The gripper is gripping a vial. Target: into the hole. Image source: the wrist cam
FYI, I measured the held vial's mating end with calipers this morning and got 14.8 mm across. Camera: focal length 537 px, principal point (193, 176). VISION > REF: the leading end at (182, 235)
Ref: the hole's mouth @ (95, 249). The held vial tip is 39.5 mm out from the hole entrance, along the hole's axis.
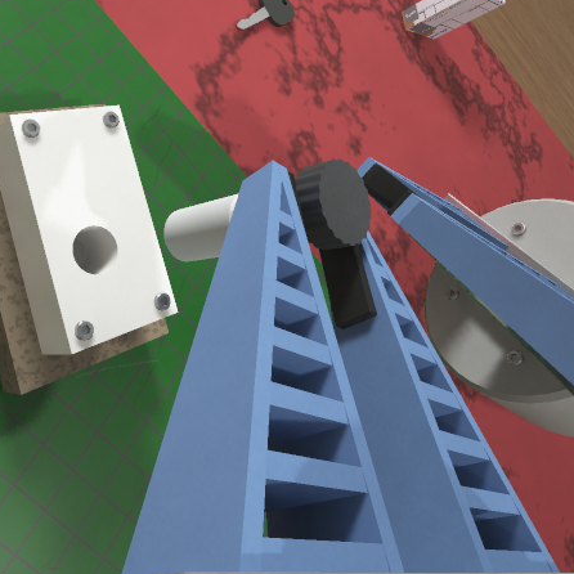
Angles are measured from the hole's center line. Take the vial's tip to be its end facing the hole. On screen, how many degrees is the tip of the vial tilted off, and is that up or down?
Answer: 4°, up

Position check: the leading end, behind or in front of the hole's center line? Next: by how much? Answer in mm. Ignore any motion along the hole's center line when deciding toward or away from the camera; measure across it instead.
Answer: 8 mm behind

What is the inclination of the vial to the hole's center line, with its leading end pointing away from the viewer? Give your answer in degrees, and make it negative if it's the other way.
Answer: -5

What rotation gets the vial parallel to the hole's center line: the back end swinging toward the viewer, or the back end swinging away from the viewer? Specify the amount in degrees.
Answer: 5° toward
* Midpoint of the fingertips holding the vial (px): (303, 198)
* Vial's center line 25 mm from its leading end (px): (246, 222)
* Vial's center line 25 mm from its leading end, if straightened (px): (238, 218)
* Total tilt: 6°
